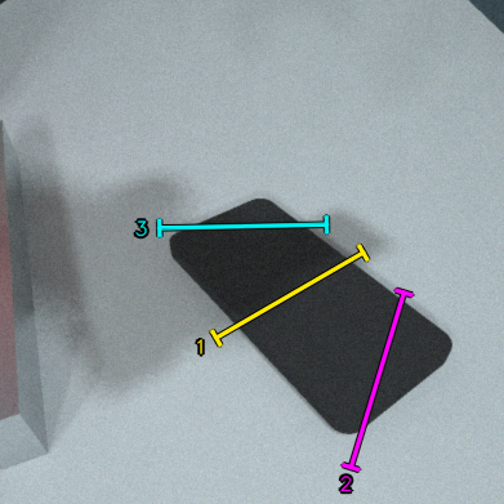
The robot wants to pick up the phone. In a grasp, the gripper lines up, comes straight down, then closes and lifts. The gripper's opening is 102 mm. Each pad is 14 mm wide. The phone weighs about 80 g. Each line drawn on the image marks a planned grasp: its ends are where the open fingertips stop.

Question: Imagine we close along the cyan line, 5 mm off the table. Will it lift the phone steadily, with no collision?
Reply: No.
